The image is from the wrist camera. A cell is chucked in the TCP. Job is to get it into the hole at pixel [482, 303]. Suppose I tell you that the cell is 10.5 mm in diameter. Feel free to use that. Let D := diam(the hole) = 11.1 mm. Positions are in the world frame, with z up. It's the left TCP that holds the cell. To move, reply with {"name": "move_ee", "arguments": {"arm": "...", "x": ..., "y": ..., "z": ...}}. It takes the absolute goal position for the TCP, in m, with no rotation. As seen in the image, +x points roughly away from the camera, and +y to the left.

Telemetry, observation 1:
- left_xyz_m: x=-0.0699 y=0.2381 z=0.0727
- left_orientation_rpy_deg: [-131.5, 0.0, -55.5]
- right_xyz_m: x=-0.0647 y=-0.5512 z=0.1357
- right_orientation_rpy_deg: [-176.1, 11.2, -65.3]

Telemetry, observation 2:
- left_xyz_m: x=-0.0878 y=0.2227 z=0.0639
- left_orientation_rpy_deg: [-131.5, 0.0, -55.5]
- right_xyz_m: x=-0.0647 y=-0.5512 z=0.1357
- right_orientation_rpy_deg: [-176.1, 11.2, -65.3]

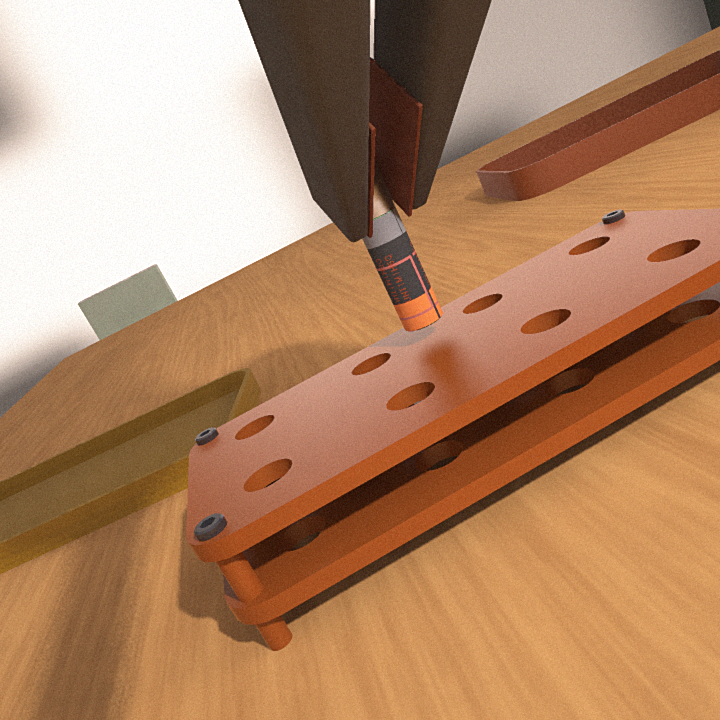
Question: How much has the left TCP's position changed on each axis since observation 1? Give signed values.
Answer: x=-0.0179 y=-0.0154 z=-0.0088
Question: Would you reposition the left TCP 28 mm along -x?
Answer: {"name": "move_ee", "arguments": {"arm": "left", "x": -0.1158, "y": 0.2227, "z": 0.0639}}
